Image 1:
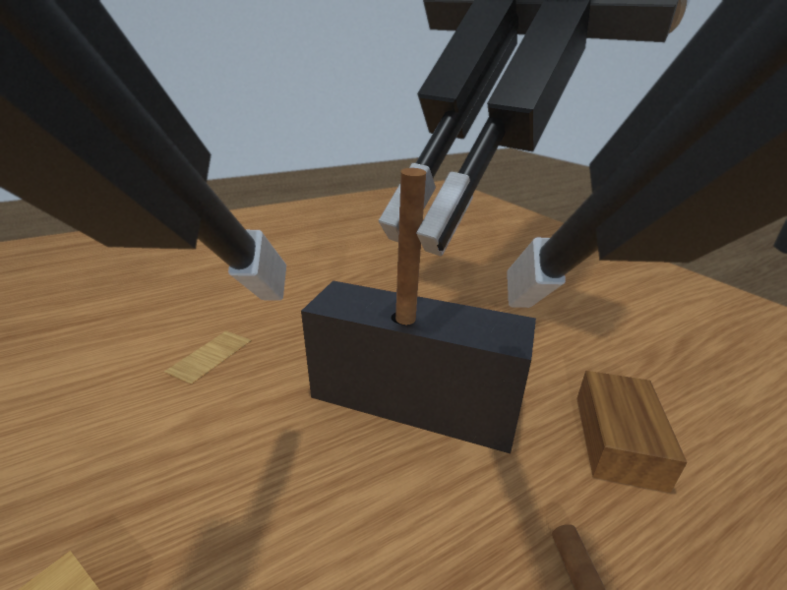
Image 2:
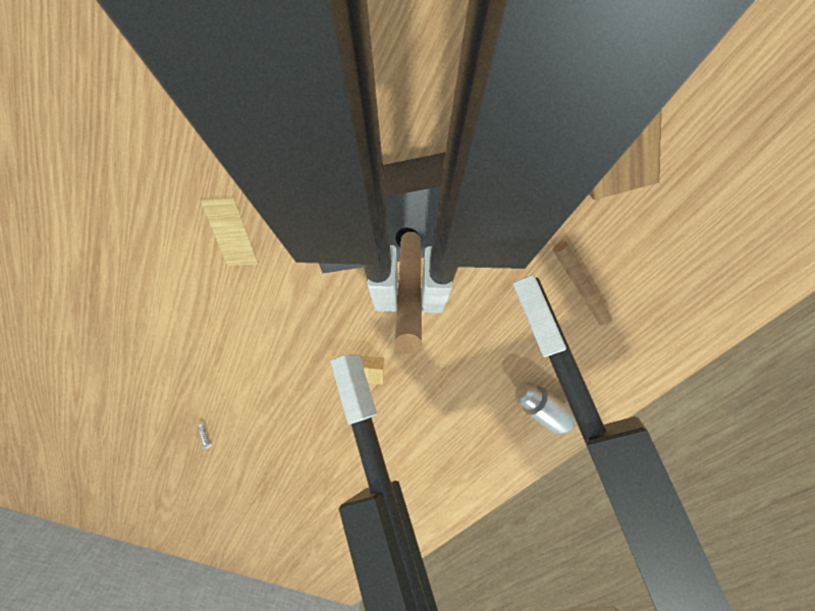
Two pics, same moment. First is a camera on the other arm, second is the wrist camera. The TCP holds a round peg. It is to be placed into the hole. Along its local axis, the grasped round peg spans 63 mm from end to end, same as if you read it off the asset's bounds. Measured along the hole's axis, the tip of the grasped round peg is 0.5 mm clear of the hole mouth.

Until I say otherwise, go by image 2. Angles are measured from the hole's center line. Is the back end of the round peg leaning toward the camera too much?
No
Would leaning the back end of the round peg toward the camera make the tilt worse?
No
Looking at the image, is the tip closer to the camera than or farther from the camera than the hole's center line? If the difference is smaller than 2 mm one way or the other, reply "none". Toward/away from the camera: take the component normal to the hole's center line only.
none
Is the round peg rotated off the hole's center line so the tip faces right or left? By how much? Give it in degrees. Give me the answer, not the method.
left, 4°
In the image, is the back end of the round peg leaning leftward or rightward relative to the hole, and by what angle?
Rightward, 4°
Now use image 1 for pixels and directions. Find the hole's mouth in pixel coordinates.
(403, 317)
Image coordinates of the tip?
(405, 318)
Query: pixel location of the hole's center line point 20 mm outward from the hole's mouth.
(404, 276)
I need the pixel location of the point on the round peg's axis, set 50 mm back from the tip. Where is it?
(411, 207)
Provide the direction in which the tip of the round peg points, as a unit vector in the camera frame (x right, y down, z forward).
[-0.03, 0.82, 0.57]
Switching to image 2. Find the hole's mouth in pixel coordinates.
(407, 238)
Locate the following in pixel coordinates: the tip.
(411, 240)
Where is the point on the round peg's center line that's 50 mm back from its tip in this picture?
(408, 316)
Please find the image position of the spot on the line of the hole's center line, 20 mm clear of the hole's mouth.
(403, 260)
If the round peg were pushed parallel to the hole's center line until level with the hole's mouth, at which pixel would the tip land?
(411, 240)
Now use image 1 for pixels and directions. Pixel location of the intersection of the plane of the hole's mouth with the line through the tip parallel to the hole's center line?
(405, 319)
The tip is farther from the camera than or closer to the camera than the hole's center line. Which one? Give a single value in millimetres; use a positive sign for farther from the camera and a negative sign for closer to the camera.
-1.5
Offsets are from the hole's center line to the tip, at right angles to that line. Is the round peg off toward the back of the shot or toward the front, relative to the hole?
Toward the front
